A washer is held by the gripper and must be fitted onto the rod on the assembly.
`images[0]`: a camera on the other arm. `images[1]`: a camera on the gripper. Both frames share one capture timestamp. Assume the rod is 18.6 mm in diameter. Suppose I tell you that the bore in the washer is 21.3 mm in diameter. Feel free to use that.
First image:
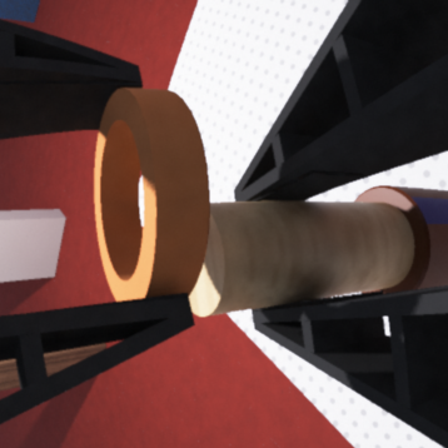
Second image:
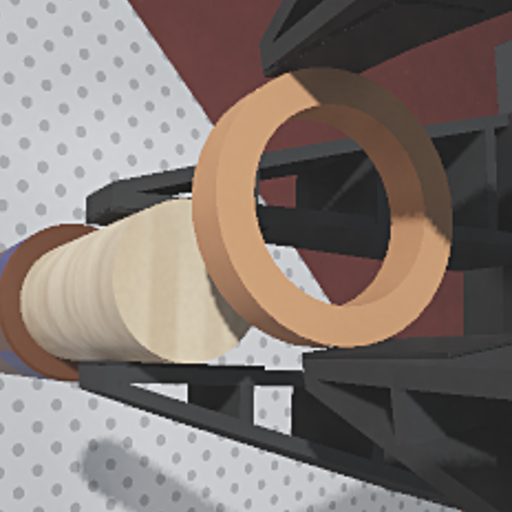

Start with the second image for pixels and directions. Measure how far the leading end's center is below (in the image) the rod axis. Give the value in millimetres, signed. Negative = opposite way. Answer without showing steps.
-4.1
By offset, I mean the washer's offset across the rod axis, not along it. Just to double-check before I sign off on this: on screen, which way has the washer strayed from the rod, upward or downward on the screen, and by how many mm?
Upward, 4.1 mm
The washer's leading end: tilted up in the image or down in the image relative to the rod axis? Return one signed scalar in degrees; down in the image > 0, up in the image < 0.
1
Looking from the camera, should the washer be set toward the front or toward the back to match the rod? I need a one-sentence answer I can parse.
It should be set toward the front.
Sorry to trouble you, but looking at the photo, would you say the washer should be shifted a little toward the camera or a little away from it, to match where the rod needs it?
toward
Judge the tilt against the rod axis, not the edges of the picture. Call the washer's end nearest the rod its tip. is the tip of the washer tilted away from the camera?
yes
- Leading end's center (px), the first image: x=163, y=198
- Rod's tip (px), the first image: x=195, y=259
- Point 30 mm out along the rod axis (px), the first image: x=6, y=279
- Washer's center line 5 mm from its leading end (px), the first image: x=127, y=200
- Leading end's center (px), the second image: x=313, y=213
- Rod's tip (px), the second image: x=190, y=280
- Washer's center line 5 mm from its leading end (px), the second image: x=338, y=205
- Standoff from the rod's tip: 8.8 mm
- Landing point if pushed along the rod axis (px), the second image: x=273, y=224
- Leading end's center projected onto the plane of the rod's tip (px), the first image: x=219, y=197
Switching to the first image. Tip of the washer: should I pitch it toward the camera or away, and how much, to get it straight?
Away, 2°
